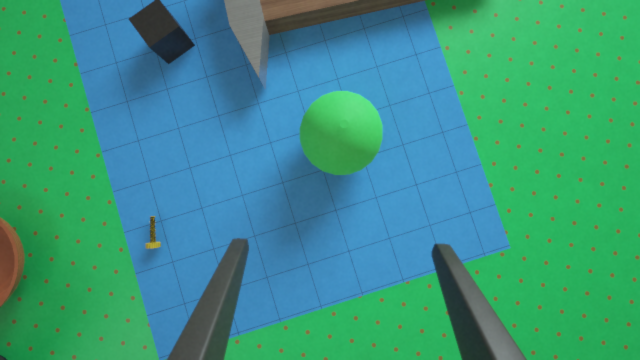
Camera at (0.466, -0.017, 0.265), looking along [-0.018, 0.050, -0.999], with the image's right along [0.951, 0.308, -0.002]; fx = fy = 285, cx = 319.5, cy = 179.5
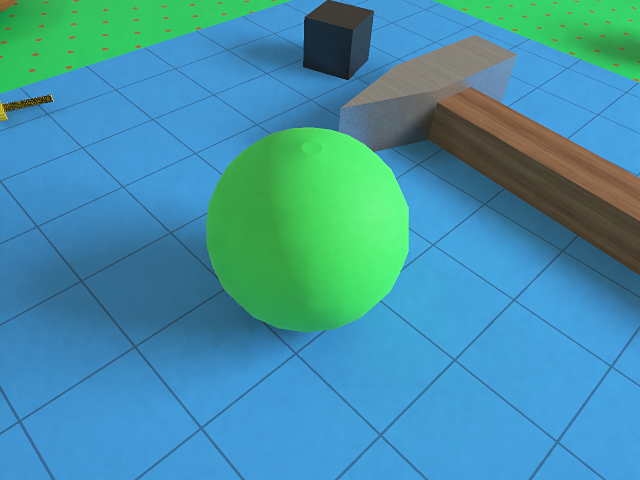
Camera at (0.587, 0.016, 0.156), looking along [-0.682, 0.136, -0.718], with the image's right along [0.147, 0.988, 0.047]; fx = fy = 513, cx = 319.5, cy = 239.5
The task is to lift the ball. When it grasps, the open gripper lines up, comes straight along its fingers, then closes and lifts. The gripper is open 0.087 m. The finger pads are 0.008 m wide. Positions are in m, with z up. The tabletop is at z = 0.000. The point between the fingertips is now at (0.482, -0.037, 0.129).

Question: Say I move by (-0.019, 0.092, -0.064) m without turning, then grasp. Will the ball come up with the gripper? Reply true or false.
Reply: false

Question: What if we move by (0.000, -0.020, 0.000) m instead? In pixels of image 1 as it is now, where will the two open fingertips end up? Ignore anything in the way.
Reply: (234, 284) and (420, 289)

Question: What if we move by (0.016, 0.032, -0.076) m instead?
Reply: (307, 191) and (425, 194)

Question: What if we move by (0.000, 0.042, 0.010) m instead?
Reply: (272, 157) and (468, 162)

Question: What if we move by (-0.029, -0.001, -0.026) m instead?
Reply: (211, 222) and (365, 226)

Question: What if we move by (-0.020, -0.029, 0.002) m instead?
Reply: (186, 290) and (375, 295)

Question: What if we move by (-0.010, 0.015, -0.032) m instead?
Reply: (254, 203) and (402, 207)

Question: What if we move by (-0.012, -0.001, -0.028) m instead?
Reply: (239, 230) and (392, 234)
